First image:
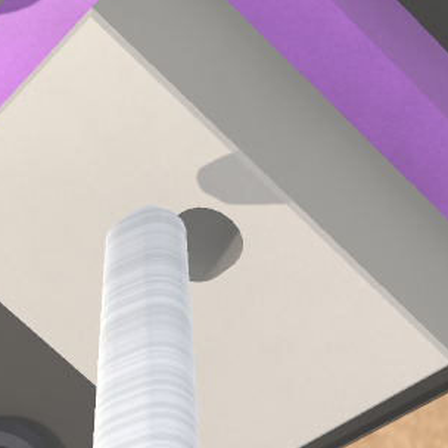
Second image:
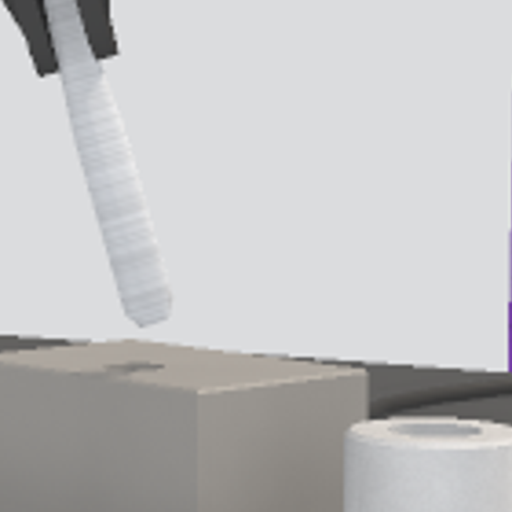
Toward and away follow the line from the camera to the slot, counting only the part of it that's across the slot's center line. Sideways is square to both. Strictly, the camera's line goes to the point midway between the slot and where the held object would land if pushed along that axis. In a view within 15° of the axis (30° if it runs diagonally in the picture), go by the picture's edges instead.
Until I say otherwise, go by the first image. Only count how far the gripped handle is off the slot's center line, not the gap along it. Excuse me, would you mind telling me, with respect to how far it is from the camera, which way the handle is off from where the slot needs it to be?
Too near the camera
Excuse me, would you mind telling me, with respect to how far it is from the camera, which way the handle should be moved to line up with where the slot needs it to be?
Farther from the camera
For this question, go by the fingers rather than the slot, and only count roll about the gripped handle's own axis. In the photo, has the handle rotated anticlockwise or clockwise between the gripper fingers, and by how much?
It has rotated 28° anticlockwise between the fingers.
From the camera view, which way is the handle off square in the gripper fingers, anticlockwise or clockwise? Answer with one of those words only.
anticlockwise
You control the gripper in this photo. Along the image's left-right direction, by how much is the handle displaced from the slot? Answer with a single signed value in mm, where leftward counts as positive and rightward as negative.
+8.6 mm
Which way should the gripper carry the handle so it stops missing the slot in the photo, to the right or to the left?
It should carry it to the right.
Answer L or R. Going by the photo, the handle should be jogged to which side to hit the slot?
R
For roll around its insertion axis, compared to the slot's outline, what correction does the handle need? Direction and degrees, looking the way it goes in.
Counterclockwise 21°
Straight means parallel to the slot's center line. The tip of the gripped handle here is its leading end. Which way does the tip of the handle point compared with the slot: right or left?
Left
